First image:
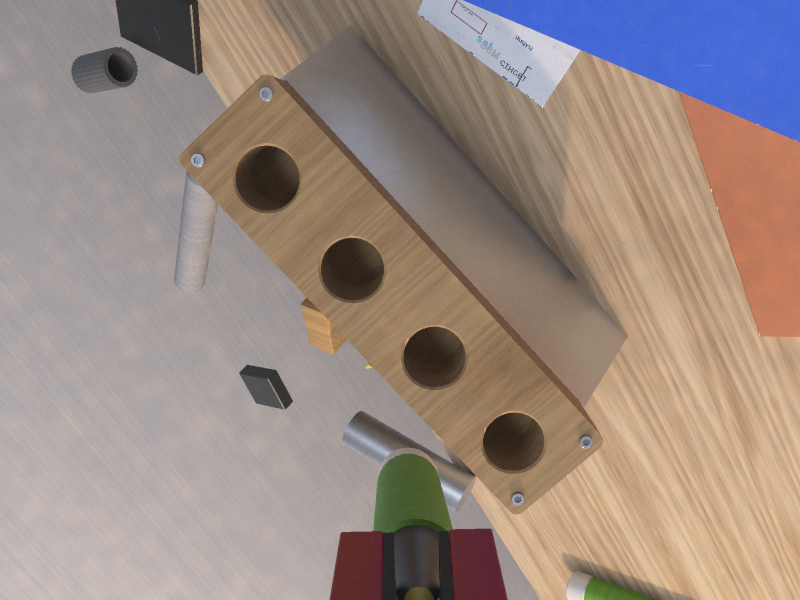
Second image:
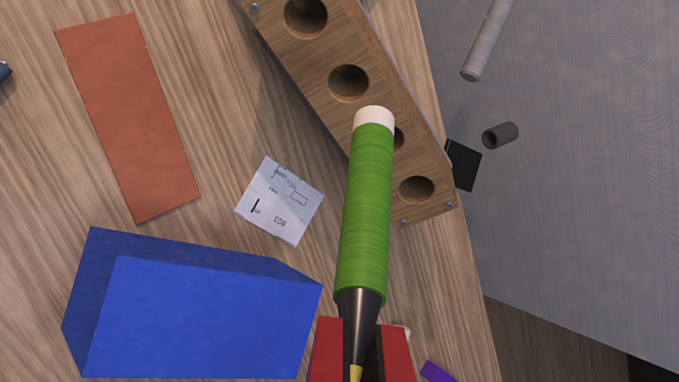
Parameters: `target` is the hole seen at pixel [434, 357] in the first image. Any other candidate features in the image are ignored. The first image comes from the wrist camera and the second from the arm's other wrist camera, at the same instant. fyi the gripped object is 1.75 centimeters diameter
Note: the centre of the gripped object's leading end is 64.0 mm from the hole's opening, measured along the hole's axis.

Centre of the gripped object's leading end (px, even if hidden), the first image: [407, 477]
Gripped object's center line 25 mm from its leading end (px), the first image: [409, 495]
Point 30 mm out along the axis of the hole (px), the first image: [437, 380]
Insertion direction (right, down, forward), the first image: [0.01, -0.19, 0.98]
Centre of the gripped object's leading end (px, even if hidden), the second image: [374, 119]
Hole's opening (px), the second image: [348, 83]
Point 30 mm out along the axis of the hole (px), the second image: [346, 112]
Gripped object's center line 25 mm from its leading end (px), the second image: [370, 161]
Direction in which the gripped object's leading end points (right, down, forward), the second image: [0.10, -0.76, 0.64]
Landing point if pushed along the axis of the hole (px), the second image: [373, 55]
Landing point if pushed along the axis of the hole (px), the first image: [407, 409]
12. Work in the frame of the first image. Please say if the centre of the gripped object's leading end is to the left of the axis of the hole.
Yes
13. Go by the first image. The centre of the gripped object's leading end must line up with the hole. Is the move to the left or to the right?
Right
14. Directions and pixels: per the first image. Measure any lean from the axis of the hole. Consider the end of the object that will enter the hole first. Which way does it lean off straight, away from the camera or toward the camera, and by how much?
Away from the camera, 11°
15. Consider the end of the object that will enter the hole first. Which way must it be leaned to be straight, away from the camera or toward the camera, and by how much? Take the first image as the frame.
Toward the camera, 11°
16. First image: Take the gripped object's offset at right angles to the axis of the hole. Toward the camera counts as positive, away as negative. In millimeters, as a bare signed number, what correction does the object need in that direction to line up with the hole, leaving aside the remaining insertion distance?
19
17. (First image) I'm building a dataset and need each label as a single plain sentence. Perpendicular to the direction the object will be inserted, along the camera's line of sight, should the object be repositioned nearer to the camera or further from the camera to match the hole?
It should be repositioned nearer to the camera.
